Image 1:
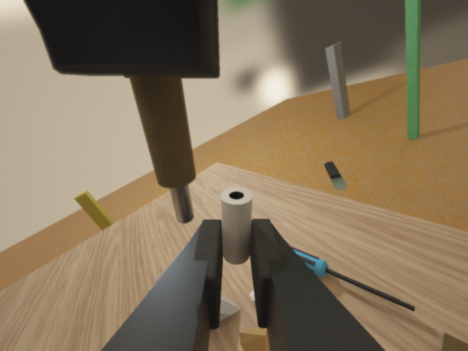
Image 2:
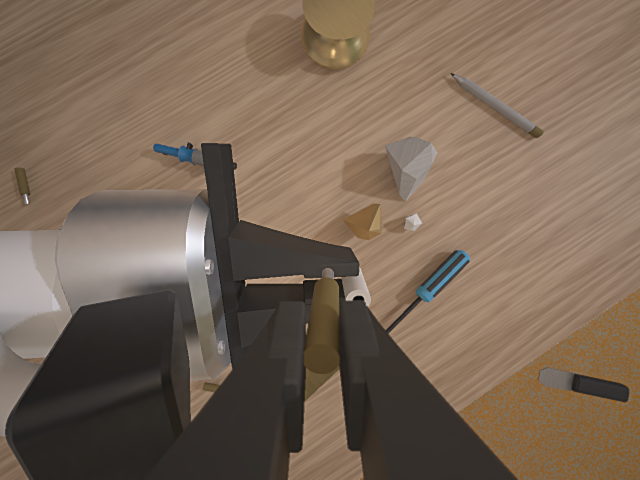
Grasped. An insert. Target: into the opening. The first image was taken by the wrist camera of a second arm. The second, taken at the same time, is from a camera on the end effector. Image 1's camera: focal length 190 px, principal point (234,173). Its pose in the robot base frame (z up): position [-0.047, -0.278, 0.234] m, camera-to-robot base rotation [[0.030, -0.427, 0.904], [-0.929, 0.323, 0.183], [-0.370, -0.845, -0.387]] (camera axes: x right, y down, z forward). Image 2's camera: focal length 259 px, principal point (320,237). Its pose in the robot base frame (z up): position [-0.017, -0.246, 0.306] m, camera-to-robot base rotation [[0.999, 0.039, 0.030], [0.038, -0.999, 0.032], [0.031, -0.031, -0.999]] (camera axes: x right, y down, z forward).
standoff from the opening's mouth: 1.3 mm
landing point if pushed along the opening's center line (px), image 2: (327,271)
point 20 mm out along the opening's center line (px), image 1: (236,128)
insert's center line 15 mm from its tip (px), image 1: (173,161)
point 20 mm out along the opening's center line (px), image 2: (368,337)
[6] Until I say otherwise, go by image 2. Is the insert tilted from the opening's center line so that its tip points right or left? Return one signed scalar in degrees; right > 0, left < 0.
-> 4.0
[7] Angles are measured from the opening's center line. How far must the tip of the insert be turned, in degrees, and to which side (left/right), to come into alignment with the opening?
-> 4.0 degrees, left
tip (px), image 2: (327,272)
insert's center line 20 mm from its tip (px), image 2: (325,303)
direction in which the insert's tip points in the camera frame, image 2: [0.06, -0.31, 0.95]
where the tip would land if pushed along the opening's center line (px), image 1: (186,222)
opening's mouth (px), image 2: (358,300)
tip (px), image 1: (185,217)
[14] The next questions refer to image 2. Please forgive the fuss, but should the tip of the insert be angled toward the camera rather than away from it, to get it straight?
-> Yes
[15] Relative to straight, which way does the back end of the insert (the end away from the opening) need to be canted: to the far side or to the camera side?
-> Far side
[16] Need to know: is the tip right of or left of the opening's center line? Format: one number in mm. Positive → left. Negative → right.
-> 9.3
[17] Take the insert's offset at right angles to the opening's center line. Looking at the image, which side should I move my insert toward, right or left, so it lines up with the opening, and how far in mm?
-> Right, 9.3 mm
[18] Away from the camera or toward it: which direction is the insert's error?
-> Toward the camera.
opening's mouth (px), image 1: (236,195)
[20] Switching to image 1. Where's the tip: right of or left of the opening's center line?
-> left
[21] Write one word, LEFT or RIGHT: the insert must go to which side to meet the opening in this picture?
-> RIGHT
